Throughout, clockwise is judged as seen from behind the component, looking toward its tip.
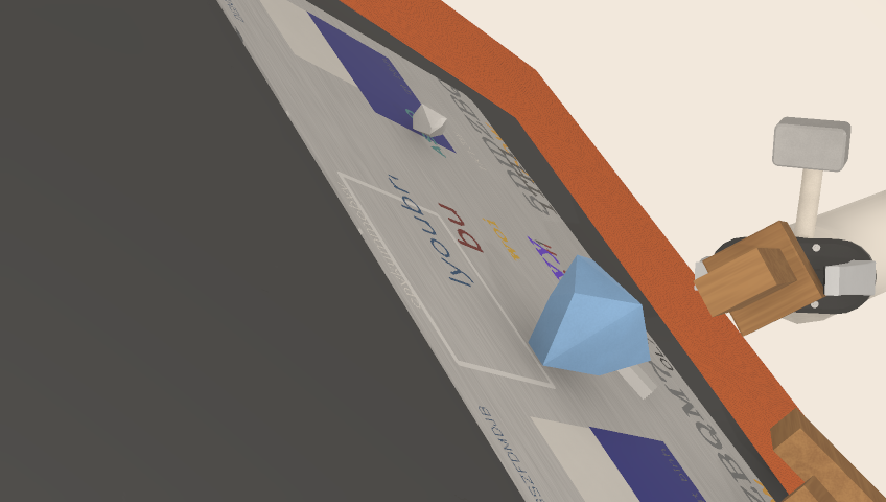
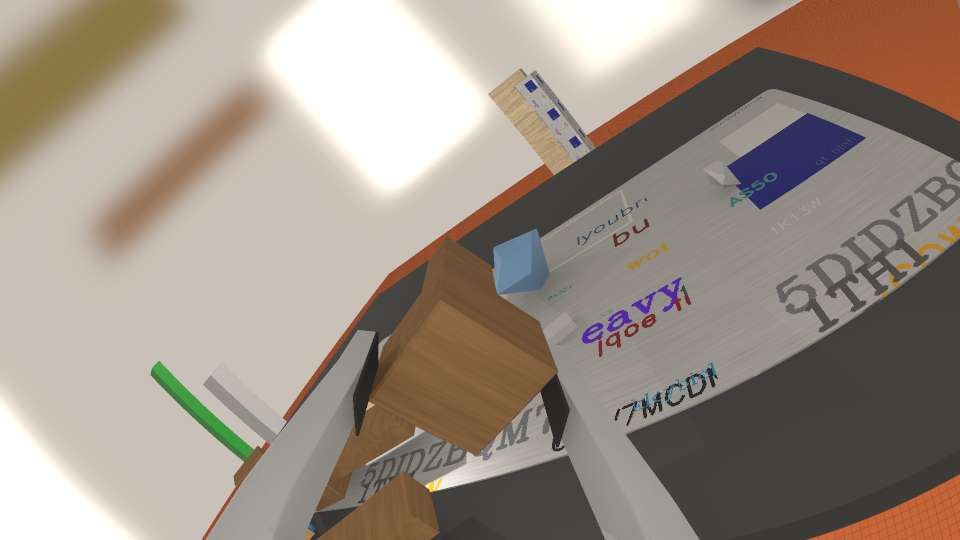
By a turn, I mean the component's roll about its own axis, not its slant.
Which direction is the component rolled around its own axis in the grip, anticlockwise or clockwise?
Clockwise
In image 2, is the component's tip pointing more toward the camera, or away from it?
Away
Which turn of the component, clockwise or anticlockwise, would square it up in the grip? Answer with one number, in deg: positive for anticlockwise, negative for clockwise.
+30
